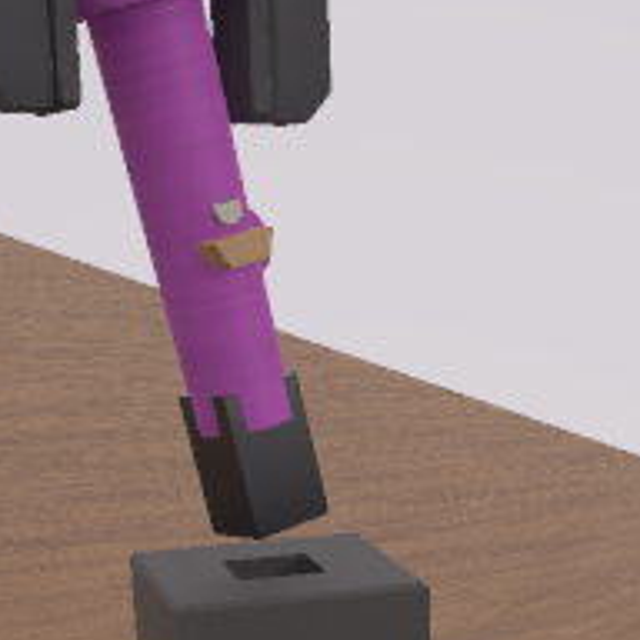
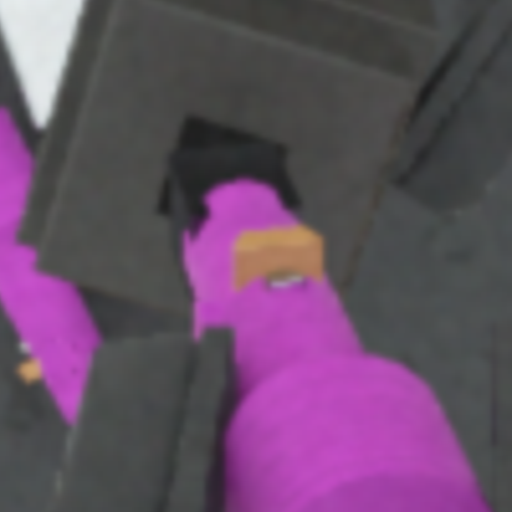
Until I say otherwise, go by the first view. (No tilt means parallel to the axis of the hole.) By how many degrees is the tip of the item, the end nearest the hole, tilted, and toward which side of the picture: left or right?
11° to the right

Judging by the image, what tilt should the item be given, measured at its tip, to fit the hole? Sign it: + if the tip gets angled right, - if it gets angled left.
-11°
